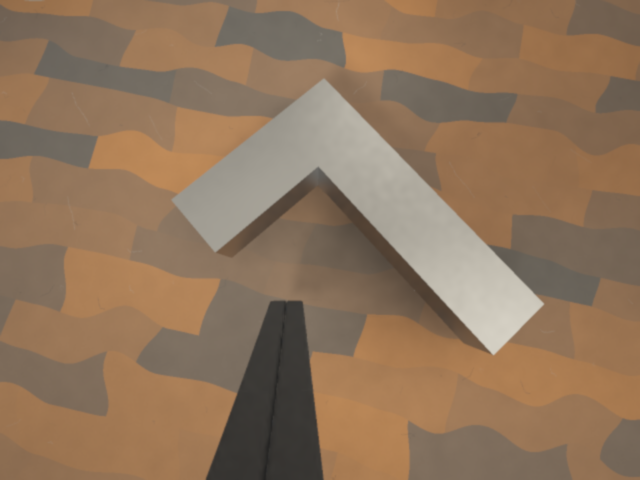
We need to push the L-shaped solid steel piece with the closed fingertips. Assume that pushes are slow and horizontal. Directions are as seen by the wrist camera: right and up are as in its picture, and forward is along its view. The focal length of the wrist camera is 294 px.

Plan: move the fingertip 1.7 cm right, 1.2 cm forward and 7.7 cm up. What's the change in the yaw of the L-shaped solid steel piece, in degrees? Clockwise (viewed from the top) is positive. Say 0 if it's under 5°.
30
